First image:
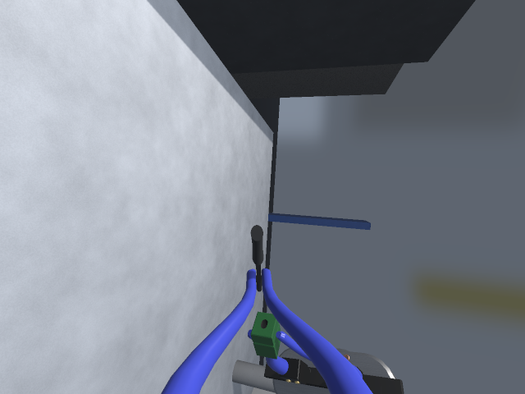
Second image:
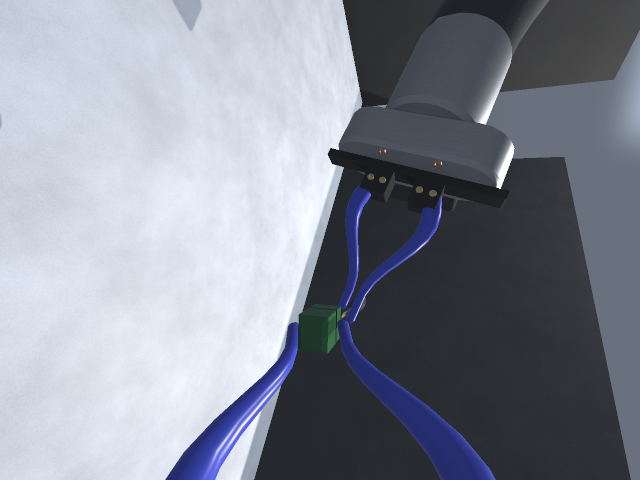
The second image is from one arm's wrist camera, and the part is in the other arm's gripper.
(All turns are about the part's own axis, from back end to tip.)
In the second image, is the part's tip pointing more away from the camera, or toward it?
Toward
